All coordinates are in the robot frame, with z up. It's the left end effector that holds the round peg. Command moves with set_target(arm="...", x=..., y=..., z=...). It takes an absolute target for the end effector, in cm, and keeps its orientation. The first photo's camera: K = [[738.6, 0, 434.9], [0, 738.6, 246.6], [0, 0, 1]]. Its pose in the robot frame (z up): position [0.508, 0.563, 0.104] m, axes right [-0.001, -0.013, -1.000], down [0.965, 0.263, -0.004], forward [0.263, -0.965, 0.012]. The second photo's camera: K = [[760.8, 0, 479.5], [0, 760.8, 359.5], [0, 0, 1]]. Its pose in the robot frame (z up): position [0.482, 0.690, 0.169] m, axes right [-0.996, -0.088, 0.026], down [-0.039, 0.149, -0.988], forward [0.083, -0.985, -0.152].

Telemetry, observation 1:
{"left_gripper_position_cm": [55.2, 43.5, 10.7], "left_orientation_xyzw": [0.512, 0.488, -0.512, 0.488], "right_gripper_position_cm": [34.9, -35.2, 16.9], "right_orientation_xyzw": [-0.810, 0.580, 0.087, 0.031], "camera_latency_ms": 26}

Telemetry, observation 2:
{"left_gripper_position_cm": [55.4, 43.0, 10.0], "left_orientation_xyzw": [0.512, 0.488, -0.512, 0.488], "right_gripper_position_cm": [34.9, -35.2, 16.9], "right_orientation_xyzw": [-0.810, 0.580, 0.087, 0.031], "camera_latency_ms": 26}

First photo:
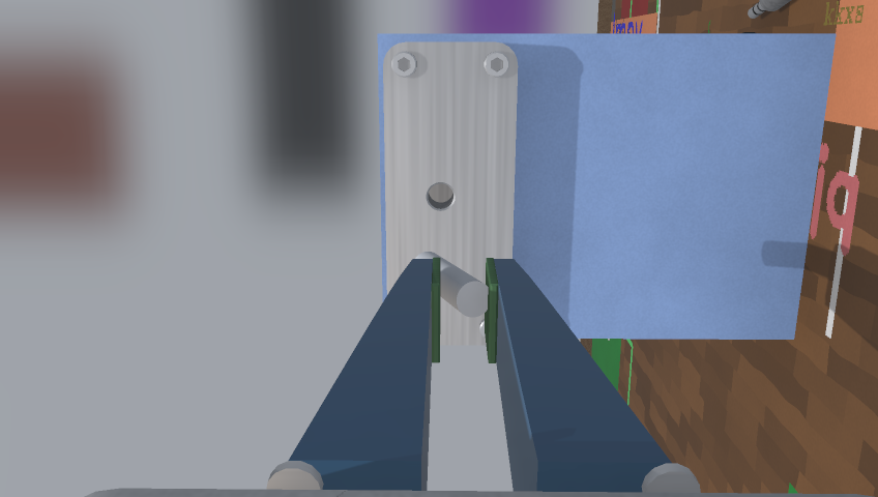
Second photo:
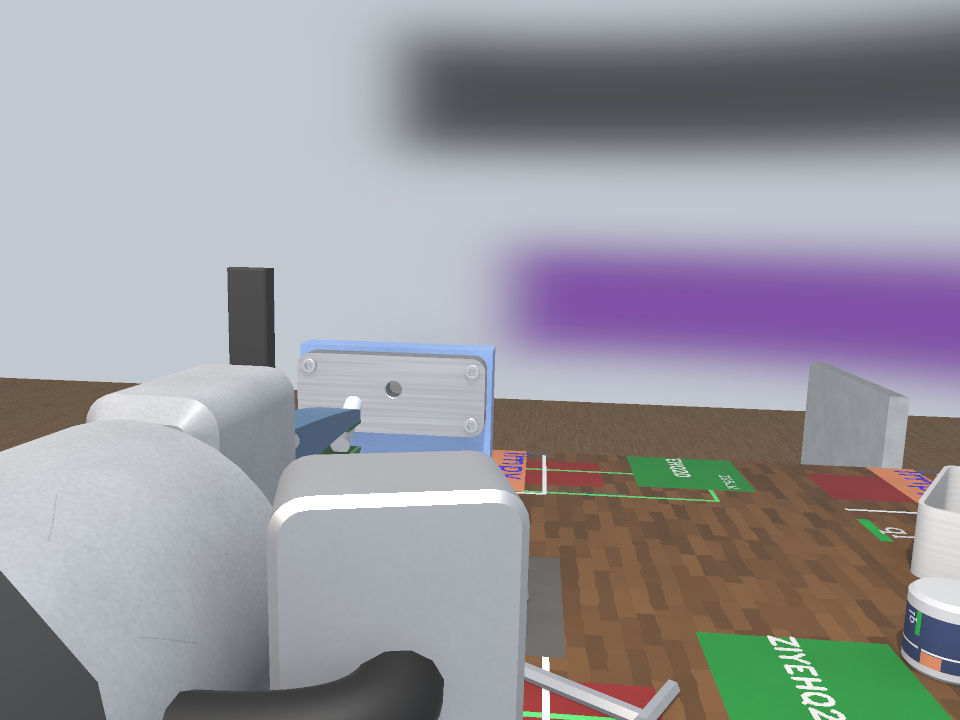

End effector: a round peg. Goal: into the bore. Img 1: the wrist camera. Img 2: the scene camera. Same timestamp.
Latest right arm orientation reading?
[-0.810, 0.580, 0.087, 0.031]

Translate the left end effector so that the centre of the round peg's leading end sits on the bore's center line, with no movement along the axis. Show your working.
Now at [55.4, 43.0, 10.0]
Move by [-0.7, 0.0, -0.3]
x: 55.4 - 0.7 = 54.7
y: 43.0 + 0.0 = 43.0
z: 10.0 - 0.3 = 9.7
Final answer: set_target(arm="left", x=54.7, y=43.0, z=9.7)

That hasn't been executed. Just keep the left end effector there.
set_target(arm="left", x=55.4, y=43.0, z=10.0)
